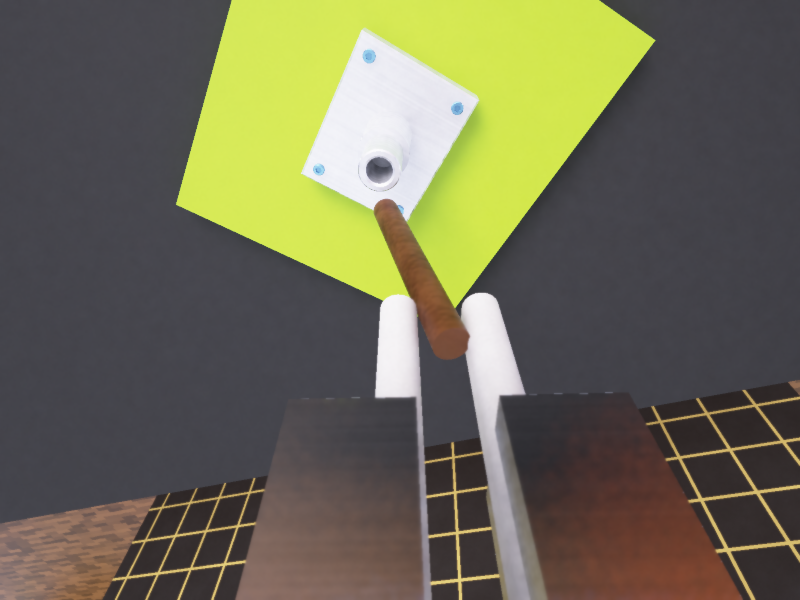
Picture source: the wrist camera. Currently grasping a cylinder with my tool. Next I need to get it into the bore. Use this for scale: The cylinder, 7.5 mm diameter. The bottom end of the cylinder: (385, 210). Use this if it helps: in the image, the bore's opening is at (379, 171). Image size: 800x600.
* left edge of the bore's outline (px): (365, 168)
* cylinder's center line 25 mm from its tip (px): (404, 248)
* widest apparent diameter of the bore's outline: 28 px
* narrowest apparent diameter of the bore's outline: 26 px
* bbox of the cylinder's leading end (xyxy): [373, 198, 397, 222]
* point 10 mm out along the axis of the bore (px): (376, 183)
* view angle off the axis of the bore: 20°
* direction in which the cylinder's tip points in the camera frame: [-0.21, -0.54, 0.82]
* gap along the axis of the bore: 3.7 mm
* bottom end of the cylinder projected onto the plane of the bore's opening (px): (386, 205)
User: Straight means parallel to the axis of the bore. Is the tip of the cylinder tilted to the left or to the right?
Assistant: The tip is tilted to the left.
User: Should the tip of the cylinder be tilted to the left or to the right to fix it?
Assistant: The tip should be tilted to the right.
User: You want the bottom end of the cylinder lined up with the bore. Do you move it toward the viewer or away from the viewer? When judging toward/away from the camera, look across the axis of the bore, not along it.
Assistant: toward
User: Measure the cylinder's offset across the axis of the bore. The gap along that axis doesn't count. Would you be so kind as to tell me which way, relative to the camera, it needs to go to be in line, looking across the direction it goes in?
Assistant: Toward the camera
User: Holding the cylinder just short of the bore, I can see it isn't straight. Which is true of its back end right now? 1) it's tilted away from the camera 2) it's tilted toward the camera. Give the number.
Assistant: 2
